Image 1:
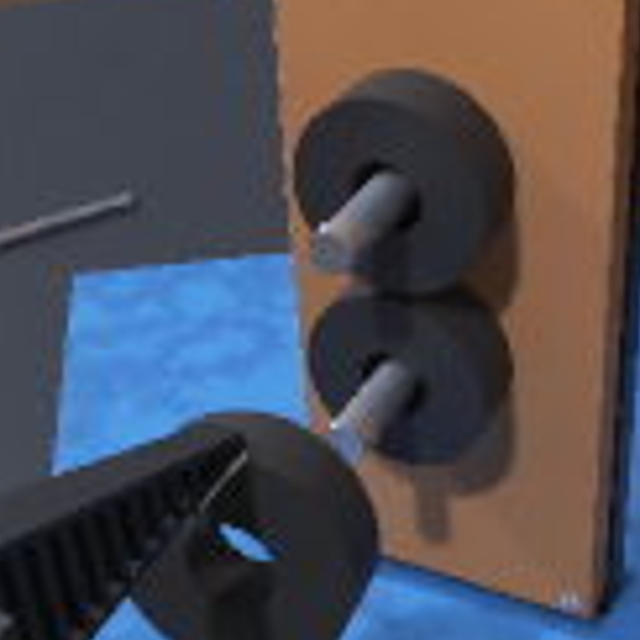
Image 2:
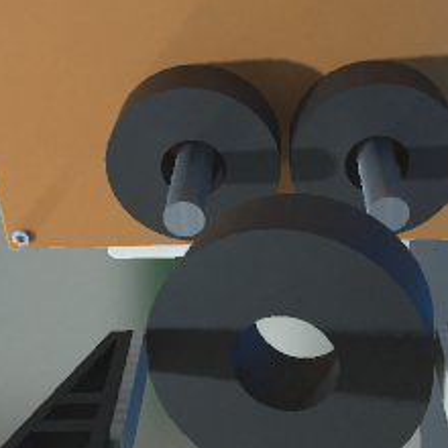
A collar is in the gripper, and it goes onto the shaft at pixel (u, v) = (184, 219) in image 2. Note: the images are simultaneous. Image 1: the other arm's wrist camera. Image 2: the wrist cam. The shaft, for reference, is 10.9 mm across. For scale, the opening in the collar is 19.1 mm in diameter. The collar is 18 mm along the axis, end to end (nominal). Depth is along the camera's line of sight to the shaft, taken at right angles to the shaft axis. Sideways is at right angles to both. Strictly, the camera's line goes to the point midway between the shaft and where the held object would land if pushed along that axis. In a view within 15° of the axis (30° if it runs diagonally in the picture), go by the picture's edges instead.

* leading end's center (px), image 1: (261, 521)
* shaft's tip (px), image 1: (329, 255)
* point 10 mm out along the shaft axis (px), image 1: (306, 277)
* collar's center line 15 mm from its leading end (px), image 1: (235, 560)
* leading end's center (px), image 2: (301, 315)
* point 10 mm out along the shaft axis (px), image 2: (180, 241)
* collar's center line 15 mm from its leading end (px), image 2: (288, 355)
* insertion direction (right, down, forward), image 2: [-0.01, -0.50, 0.86]
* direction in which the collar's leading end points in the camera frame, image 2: [0.18, -0.33, 0.93]
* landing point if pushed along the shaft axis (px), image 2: (295, 178)
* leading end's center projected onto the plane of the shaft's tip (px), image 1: (381, 376)
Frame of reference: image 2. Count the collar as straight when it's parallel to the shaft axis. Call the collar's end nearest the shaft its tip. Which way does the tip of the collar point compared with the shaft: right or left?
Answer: Right
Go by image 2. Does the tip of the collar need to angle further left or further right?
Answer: Further left
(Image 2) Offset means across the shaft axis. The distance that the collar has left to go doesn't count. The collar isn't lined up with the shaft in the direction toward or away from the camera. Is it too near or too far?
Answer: Too near
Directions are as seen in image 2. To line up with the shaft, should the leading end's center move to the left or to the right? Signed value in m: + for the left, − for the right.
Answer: 0.0278
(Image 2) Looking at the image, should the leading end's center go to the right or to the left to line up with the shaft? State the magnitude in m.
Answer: left, 0.0278 m
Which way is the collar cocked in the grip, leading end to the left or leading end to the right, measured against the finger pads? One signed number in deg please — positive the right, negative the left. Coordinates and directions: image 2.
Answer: 10
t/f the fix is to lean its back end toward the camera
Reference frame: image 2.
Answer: false
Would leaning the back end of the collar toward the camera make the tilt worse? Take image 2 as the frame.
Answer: Yes
